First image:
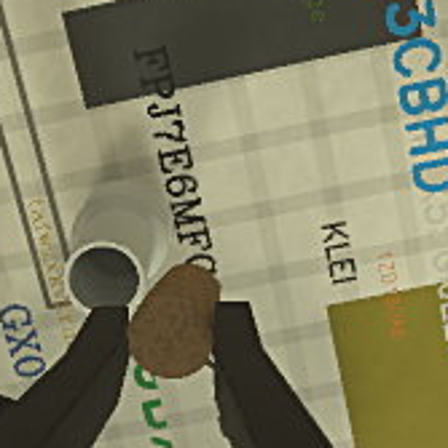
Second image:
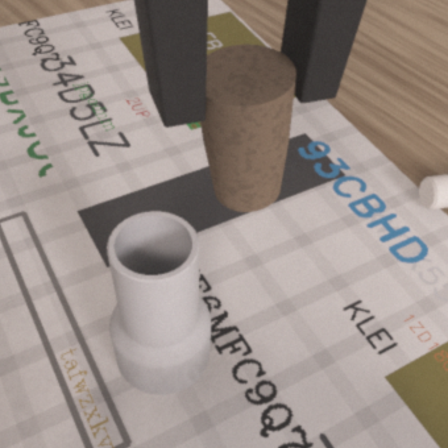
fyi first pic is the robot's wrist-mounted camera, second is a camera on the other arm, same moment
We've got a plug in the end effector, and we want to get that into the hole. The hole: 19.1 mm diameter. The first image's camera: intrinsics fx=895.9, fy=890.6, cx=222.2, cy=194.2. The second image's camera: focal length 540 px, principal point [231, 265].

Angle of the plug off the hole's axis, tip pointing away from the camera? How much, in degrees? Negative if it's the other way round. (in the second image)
+1.3

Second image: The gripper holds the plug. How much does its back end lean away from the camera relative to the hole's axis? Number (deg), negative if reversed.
-1.3

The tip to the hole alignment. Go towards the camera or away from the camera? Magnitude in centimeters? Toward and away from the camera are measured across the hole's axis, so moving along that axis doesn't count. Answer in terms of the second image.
Towards, 0.8 cm

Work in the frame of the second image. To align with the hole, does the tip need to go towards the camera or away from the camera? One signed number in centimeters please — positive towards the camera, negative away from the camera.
+0.8

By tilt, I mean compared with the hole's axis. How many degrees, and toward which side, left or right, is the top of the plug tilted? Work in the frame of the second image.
5.6 degrees, left

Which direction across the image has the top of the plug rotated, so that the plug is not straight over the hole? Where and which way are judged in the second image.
Left

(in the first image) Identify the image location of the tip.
[189, 292]

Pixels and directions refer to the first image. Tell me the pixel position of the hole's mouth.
[103, 279]

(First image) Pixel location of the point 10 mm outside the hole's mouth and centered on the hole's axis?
[98, 292]

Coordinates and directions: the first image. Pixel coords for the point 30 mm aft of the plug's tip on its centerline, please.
[170, 337]

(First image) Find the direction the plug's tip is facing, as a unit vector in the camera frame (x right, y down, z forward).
[0.10, -0.23, 0.97]

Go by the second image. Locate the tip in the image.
[247, 187]

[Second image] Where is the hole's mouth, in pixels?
[153, 244]

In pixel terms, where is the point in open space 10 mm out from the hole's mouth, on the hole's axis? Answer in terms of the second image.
[151, 216]

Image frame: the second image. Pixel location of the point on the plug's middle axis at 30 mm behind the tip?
[244, 77]

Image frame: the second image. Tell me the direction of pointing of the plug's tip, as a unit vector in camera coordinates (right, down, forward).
[0.04, 0.58, 0.81]

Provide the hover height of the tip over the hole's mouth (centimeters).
1.3 cm

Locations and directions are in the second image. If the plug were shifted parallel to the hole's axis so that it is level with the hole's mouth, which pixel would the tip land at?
[243, 222]

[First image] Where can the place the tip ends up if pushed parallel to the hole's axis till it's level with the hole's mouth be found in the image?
[191, 275]
